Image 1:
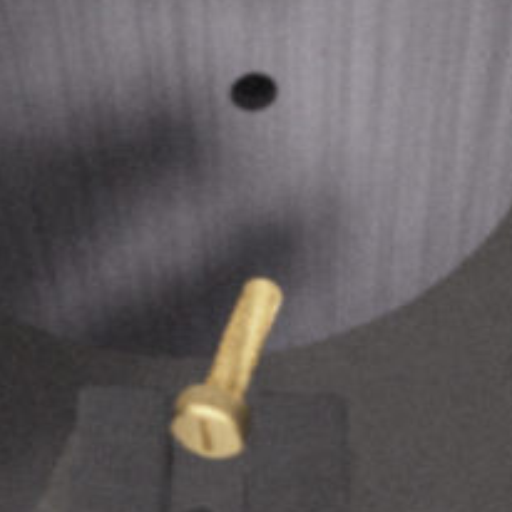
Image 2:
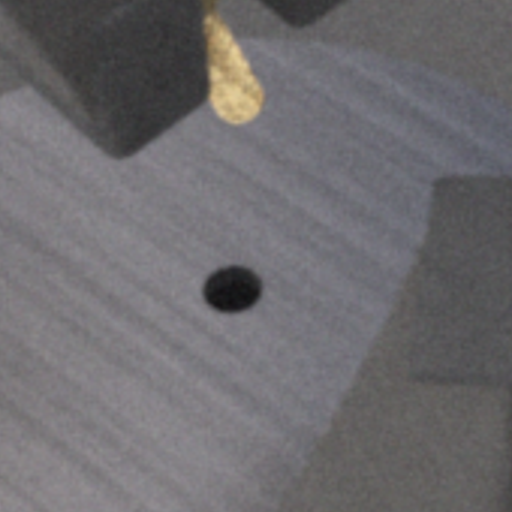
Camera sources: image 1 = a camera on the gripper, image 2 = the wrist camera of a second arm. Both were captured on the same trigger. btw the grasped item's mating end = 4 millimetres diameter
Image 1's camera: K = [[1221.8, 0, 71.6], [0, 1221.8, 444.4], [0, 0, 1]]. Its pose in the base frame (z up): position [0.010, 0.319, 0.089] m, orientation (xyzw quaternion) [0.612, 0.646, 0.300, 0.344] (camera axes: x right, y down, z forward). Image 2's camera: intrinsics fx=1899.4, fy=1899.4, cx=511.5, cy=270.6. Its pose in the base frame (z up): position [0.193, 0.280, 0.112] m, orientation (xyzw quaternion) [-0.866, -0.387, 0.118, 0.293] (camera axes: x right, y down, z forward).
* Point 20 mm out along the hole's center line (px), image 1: [255, 211]
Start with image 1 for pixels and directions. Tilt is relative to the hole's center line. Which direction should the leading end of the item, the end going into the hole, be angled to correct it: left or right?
left
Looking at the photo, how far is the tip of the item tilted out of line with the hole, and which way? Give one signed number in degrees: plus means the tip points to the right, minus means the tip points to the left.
17°
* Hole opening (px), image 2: [232, 289]
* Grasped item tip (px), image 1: [263, 292]
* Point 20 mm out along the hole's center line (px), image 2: [210, 148]
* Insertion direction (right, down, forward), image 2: [-0.02, 0.60, 0.80]
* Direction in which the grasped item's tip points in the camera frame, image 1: [0.36, -0.77, 0.52]
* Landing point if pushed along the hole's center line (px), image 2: [269, 307]
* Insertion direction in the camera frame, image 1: [0.08, -0.81, 0.58]
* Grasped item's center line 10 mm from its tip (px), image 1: [235, 361]
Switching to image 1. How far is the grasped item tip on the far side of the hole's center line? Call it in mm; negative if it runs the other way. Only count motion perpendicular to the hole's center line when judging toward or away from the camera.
4.0
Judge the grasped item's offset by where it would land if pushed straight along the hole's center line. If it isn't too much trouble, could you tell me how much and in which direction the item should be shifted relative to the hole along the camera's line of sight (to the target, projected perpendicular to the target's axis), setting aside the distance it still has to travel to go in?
4.0 mm toward the camera
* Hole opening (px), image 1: [253, 92]
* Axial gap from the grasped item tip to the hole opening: 28.1 mm
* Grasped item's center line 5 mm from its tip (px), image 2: [221, 71]
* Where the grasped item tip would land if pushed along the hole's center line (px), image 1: [259, 119]
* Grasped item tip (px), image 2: [241, 102]
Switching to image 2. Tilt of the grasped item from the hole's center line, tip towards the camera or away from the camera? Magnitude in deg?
10 degrees away
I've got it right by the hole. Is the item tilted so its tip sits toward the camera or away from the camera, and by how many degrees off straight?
Tip away from the camera, 10°
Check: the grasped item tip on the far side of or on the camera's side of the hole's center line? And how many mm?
2.7 mm to the camera's side
